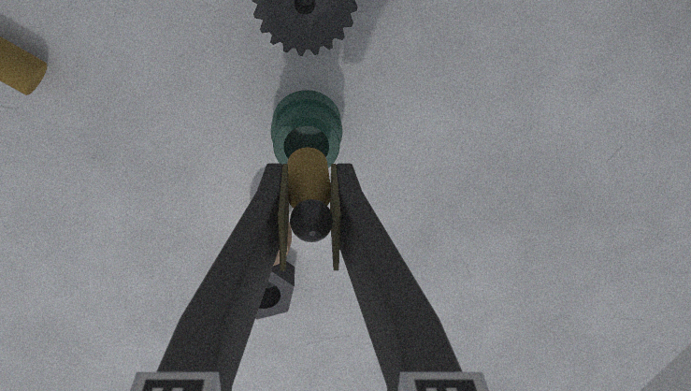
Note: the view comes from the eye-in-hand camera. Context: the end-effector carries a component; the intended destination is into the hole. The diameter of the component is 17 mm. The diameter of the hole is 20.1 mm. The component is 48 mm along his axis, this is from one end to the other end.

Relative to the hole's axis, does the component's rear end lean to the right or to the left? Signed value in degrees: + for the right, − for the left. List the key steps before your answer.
Leading end at (307, 164)
30 mm back along its center line: (310, 203)
If it were straight, that would be at (306, 203)
The difference has a component of 3.2 px to the right
At about 2.7 px/mm, that's 3.2 / 2.7 = 1.2 mm
Its rear end leans asin(1.2 / 30) = 2° that way, so its leading end points to the left
=> +2
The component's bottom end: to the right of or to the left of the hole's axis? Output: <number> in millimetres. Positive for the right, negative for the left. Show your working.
Leading end at (307, 164), hole at (306, 147)
Gap along the axis ≈ 12.1 mm
Pushed straight in, it lands at (307, 152)
Its miss has a component of 1.0 px to the right
Scale that way ≈ 2.27 px/mm
Offset = 1.0 / 2.27 = 0.4 mm
=> +0.4
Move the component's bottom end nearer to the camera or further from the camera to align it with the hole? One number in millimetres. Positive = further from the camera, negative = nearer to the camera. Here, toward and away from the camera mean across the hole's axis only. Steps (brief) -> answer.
Leading end at (307, 164), hole at (306, 147)
Gap along the axis ≈ 12.1 mm
Pushed straight in, it lands at (307, 152)
Its miss has a component of 5.0 px further from the camera
Scale that way ≈ 2.04 px/mm
Offset = 5.0 / 2.04 = 2.5 mm
=> -2.5
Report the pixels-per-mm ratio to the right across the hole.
2.3
